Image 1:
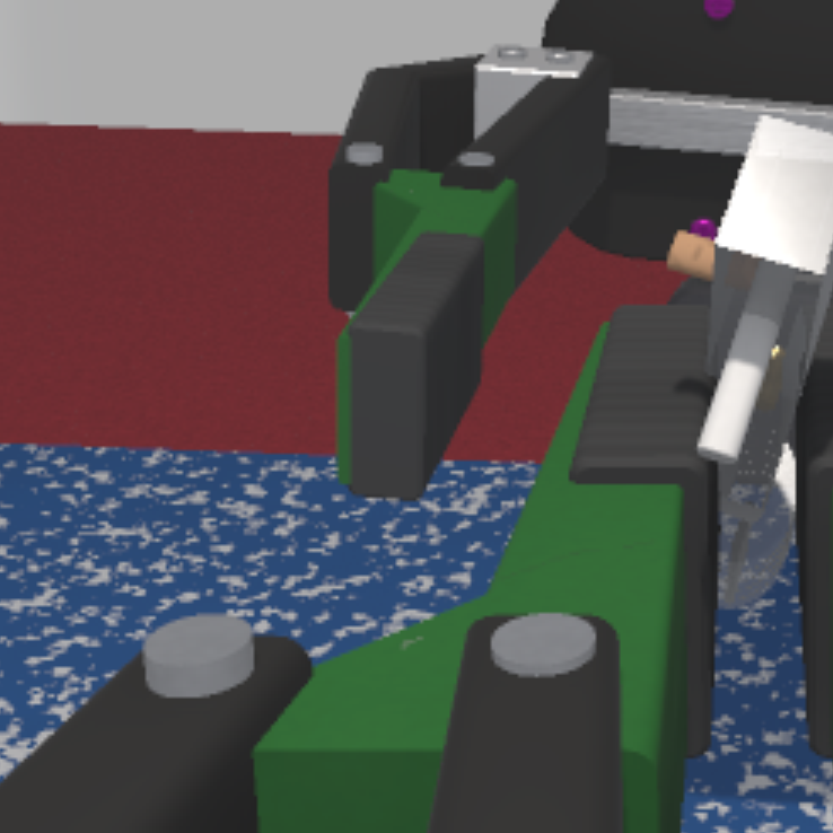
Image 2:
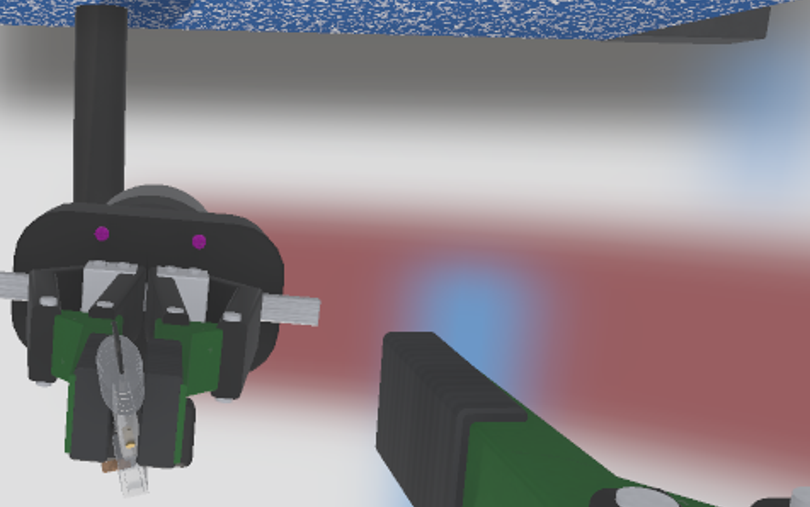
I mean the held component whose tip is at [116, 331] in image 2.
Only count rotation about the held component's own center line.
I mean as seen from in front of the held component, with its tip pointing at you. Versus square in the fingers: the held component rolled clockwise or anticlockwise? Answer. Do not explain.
Anticlockwise
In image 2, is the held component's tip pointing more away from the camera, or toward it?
Toward
